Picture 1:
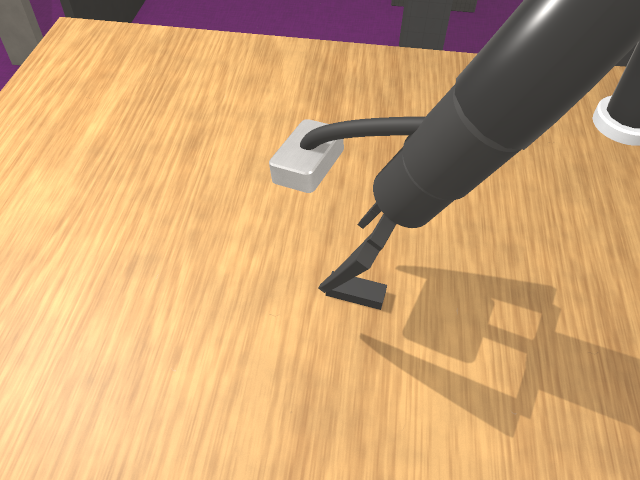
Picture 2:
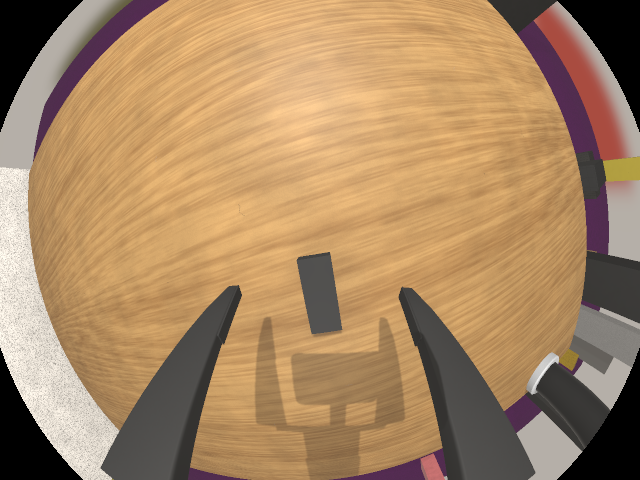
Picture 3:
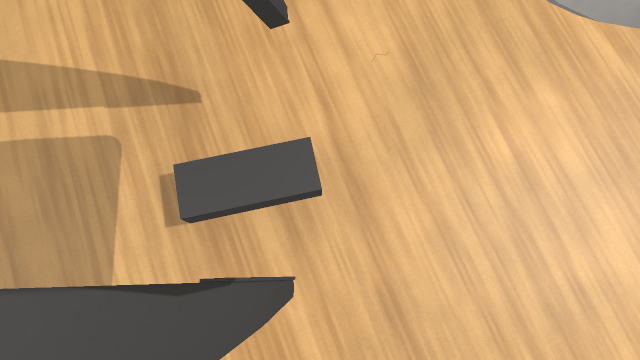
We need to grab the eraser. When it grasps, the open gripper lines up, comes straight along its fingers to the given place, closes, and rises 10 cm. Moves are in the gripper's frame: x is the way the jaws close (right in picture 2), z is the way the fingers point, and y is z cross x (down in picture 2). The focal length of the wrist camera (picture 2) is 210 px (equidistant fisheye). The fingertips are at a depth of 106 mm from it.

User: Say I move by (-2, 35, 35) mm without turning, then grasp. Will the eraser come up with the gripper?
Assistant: Yes

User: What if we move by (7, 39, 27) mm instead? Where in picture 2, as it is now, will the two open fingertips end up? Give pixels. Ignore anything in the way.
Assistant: (271, 302) and (386, 302)

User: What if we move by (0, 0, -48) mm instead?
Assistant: (211, 369) and (427, 372)

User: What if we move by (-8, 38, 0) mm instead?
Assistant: (243, 329) and (373, 332)

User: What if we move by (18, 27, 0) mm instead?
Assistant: (279, 323) and (414, 319)

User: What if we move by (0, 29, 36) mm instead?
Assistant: (263, 284) and (377, 285)

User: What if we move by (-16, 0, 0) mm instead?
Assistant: (214, 287) and (371, 293)

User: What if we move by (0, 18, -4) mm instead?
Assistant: (246, 315) and (393, 317)
